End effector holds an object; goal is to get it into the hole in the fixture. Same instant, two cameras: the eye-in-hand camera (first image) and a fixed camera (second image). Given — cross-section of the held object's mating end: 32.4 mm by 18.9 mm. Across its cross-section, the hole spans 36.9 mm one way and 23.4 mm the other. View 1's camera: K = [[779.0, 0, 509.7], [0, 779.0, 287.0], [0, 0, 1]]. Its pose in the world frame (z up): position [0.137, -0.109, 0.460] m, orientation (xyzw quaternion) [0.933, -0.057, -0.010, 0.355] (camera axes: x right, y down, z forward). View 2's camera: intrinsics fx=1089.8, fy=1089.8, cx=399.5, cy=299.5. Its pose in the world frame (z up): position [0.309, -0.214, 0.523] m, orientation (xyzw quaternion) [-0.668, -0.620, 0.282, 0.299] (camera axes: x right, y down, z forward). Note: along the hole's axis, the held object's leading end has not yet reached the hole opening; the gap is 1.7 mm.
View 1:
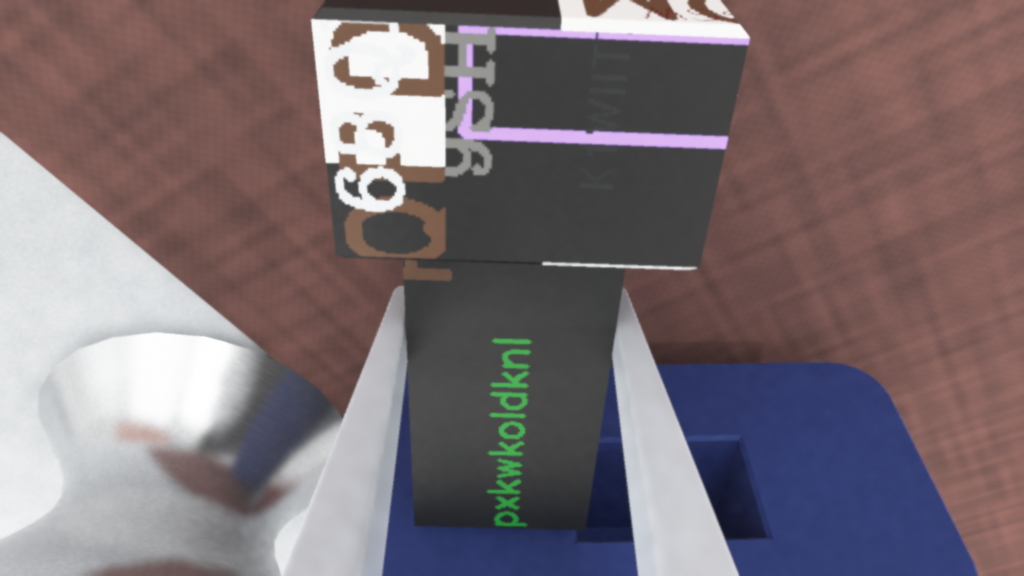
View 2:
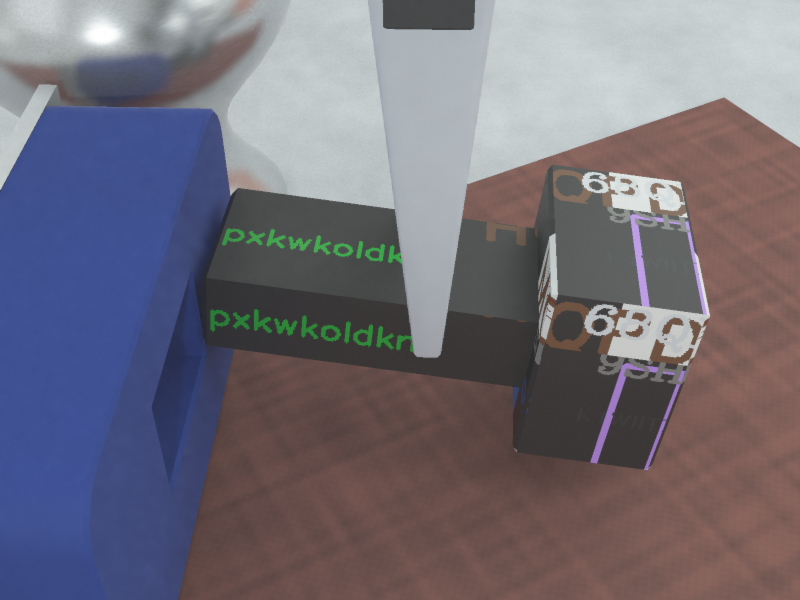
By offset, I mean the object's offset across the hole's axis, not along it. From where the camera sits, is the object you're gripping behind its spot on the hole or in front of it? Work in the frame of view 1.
In front
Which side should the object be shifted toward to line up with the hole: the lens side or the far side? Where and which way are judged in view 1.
the far side
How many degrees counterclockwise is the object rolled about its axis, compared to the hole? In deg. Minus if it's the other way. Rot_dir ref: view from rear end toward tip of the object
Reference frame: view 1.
-1.2
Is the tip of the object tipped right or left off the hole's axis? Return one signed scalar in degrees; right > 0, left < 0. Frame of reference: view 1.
-1.4
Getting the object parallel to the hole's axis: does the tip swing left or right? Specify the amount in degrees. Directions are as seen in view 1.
1.4° right
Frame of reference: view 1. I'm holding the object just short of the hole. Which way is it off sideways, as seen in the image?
Left.
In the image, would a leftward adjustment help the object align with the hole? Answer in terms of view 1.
No
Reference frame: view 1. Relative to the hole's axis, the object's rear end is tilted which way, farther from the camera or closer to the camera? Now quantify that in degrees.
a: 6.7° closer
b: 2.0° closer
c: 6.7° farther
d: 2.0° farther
c
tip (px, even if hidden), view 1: (500, 493)
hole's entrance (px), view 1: (662, 485)
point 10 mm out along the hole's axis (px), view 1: (669, 456)
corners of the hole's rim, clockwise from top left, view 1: (568, 441), (738, 438), (768, 535), (577, 539)
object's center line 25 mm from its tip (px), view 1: (505, 401)
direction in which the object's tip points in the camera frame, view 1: [-0.04, 0.82, 0.58]
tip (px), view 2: (217, 263)
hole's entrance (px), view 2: (182, 378)
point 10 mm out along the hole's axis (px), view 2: (232, 380)
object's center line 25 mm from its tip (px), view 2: (330, 279)
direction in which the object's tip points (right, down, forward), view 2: [-0.99, -0.13, 0.00]
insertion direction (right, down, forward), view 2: [-1.00, -0.02, 0.04]
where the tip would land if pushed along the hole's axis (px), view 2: (209, 263)
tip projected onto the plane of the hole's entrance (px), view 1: (500, 497)
